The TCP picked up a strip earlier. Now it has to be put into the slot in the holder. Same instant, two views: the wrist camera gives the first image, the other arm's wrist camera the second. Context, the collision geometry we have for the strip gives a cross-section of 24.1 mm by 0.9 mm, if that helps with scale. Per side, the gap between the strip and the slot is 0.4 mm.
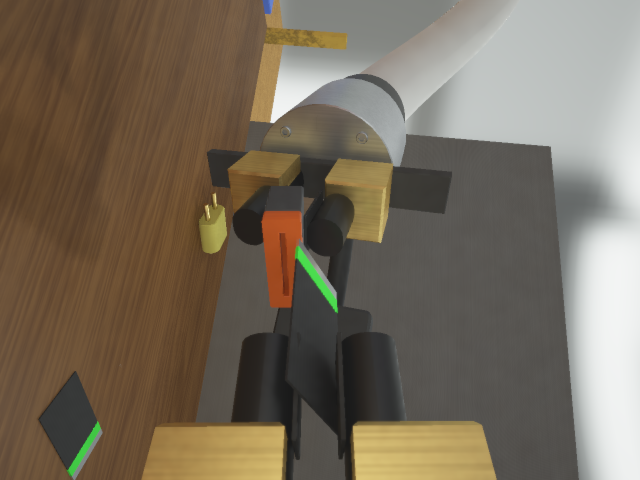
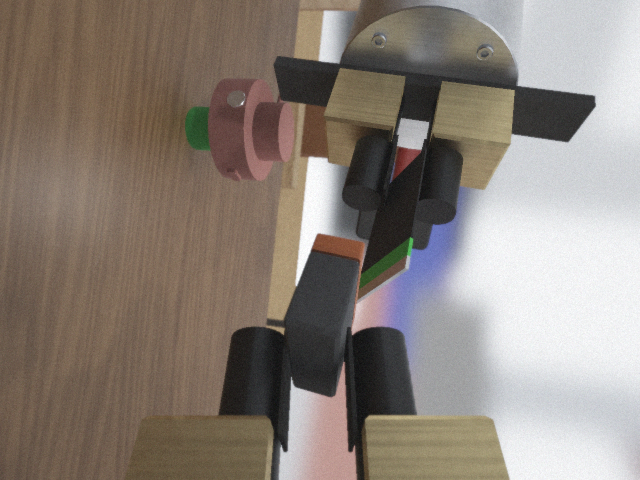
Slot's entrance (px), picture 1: [284, 266]
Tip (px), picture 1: [317, 267]
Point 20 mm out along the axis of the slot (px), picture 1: [278, 310]
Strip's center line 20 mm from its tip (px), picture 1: [317, 311]
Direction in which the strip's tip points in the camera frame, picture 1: [0.00, -0.54, 0.84]
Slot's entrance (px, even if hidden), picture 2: [337, 280]
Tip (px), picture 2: [377, 288]
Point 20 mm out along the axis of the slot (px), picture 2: [354, 227]
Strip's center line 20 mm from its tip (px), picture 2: [389, 233]
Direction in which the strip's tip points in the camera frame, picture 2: [-0.27, 0.73, -0.63]
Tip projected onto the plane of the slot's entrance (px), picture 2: [377, 290]
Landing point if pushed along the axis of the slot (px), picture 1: [317, 265]
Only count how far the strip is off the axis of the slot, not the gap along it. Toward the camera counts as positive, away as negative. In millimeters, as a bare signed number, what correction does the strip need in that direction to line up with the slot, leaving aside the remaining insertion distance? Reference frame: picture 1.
-1.1
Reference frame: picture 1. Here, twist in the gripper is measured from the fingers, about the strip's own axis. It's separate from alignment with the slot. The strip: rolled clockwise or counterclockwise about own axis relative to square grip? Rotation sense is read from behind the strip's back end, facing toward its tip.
Counterclockwise
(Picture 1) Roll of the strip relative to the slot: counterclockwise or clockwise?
Counterclockwise
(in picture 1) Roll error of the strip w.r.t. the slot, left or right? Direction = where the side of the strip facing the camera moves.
Left
